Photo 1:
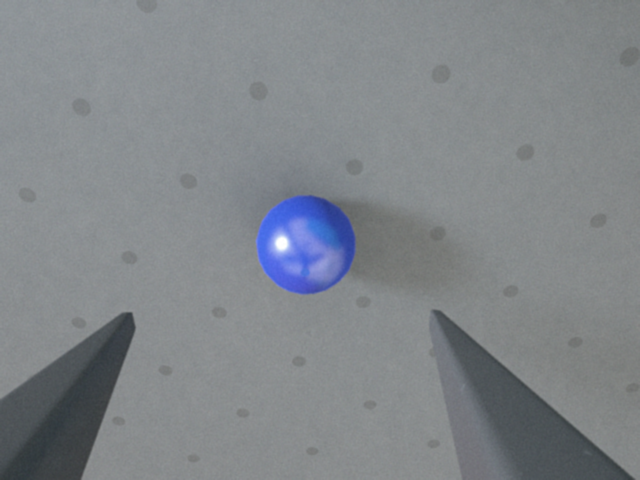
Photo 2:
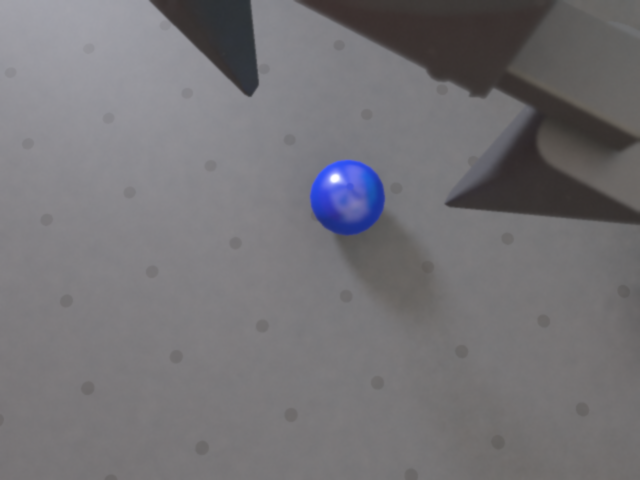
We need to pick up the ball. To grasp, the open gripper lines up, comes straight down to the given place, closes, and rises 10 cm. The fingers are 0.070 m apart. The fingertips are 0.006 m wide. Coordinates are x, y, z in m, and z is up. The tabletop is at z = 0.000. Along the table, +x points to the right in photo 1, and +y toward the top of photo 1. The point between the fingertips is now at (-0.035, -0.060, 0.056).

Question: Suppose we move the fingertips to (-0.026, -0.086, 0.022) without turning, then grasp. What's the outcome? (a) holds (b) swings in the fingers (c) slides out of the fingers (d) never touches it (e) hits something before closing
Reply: d

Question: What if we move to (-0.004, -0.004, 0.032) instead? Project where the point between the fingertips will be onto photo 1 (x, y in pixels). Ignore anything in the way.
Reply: (420, 51)

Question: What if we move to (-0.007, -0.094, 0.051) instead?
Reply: (391, 401)

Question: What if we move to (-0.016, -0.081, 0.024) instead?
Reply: (353, 306)

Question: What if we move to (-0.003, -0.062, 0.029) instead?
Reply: (403, 264)

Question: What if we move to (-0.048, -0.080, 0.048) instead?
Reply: (240, 358)

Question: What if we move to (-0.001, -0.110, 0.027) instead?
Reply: (396, 382)

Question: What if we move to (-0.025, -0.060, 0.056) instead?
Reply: (325, 319)
